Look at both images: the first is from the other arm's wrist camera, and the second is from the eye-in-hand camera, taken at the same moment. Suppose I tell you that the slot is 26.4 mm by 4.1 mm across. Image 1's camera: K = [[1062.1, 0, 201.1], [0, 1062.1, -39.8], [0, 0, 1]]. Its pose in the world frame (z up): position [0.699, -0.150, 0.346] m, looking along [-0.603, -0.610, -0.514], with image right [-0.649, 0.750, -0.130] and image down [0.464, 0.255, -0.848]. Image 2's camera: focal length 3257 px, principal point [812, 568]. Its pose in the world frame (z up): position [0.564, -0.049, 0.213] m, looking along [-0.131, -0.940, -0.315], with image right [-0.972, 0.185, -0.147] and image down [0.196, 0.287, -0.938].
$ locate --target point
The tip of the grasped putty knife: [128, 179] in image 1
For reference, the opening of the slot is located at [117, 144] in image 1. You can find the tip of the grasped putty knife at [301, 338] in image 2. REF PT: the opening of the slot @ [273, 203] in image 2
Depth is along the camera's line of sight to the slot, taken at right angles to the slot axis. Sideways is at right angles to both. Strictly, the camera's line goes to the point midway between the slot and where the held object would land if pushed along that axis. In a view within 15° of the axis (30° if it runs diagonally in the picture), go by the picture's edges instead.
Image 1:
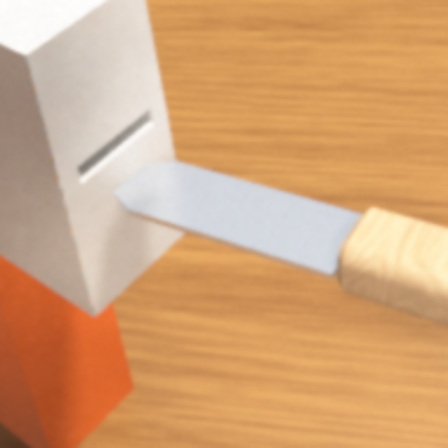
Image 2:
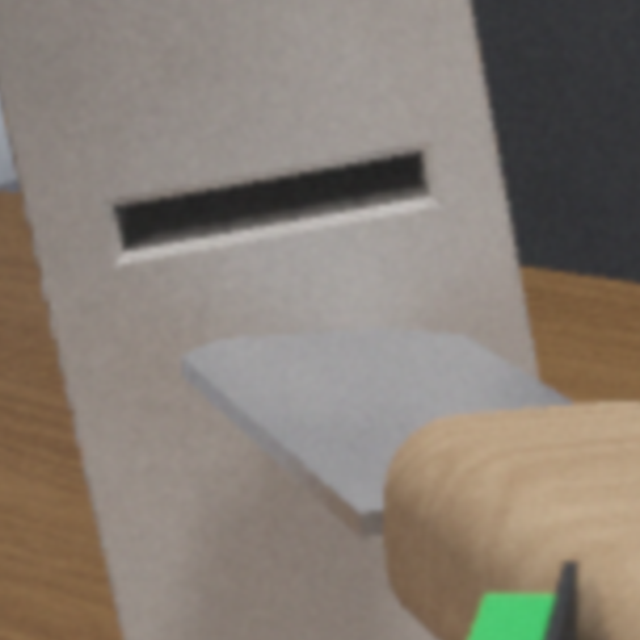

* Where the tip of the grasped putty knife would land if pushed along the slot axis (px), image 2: [301, 334]
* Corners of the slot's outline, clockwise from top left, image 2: [113, 207], [422, 151], [431, 198], [123, 254]
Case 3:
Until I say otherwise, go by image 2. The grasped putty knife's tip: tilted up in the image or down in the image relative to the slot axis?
Down
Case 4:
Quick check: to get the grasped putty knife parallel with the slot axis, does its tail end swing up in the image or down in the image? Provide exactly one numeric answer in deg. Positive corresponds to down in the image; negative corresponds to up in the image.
2
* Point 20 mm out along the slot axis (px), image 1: [172, 173]
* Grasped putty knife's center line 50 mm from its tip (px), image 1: [296, 230]
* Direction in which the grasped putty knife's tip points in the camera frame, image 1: [-0.87, -0.16, 0.47]
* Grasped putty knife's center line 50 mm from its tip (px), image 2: [470, 462]
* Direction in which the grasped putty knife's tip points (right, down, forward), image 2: [-0.38, -0.24, 0.89]
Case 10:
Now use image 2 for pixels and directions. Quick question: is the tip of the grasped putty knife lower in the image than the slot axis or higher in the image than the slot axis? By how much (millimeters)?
Lower, 11.5 mm
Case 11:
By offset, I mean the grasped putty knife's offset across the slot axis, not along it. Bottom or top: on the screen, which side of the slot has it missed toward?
bottom
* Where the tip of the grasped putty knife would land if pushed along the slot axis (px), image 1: [124, 177]
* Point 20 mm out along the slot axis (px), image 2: [281, 248]
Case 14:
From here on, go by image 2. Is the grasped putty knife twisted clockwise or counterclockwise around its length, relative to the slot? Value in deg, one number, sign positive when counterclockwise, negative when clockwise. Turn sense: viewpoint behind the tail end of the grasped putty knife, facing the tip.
-9
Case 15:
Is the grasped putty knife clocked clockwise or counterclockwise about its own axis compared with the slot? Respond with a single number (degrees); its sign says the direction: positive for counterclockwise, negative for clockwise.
-9
